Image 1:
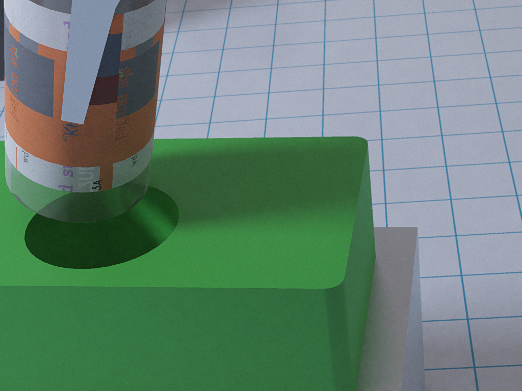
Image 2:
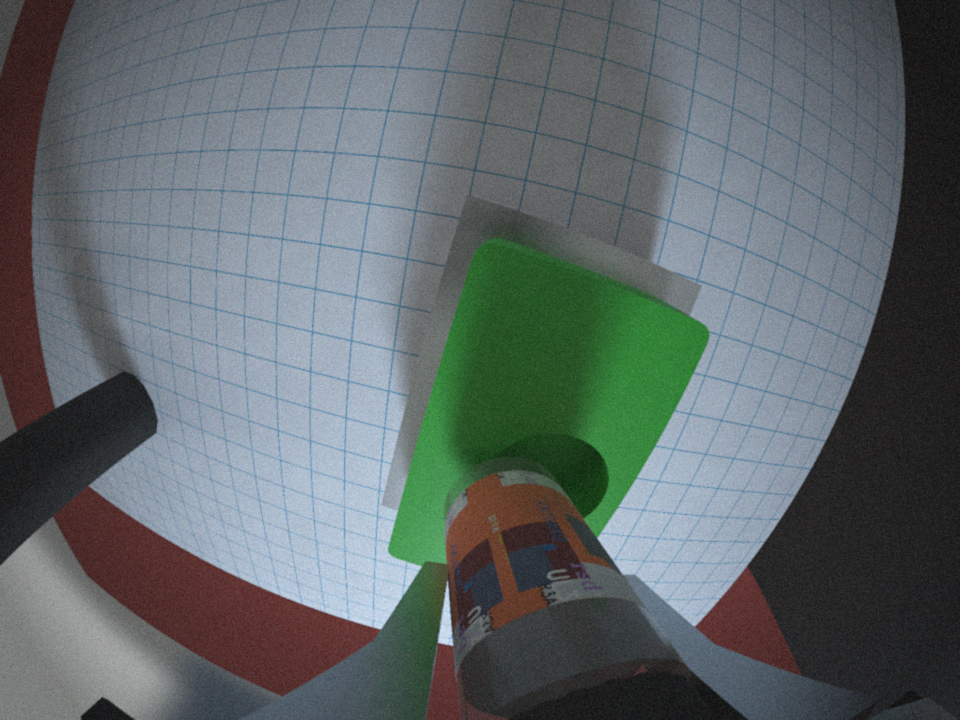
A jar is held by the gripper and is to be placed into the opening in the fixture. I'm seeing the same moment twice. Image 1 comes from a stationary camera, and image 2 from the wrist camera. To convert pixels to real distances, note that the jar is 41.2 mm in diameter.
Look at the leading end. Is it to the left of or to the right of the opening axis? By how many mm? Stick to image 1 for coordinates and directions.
left, 4 mm
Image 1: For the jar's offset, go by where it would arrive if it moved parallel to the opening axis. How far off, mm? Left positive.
4 mm
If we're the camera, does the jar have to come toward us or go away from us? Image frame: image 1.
toward us
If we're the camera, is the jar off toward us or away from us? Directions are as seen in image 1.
away from us
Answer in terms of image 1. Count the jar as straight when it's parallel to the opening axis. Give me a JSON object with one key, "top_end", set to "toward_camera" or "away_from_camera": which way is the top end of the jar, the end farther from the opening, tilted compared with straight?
{"top_end": "toward_camera"}
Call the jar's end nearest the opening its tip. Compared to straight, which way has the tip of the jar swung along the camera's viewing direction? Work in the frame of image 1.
Away from the camera
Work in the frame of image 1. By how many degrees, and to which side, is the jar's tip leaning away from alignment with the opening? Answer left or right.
11 degrees, left
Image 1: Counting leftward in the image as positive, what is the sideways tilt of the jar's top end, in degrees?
-11°
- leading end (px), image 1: (77, 179)
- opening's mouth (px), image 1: (101, 223)
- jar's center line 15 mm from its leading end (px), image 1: (79, 139)
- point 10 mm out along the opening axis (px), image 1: (95, 193)
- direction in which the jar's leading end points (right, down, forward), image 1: [-0.13, 0.75, 0.65]
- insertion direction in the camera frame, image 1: [0.10, 0.84, 0.53]
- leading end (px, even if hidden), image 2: (503, 508)
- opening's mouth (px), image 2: (547, 486)
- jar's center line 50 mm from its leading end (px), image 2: (538, 607)
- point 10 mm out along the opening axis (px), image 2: (549, 504)
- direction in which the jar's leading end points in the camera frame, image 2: [-0.12, -0.13, 0.98]
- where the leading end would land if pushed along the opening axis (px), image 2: (504, 496)
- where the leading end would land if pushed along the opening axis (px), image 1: (82, 199)
